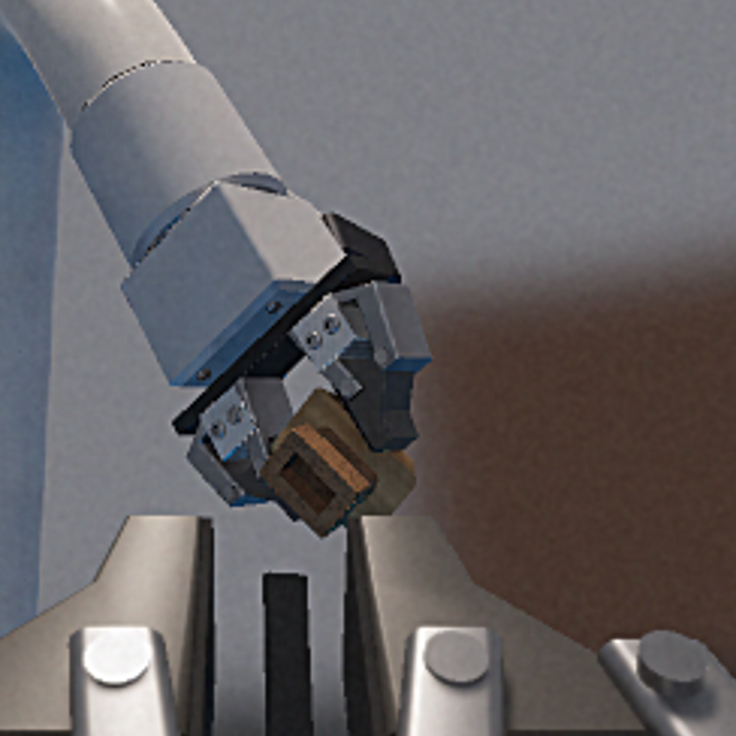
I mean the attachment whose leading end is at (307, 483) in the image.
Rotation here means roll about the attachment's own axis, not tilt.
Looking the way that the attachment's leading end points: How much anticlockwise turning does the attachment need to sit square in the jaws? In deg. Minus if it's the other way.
+10
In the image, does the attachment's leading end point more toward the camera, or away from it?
toward
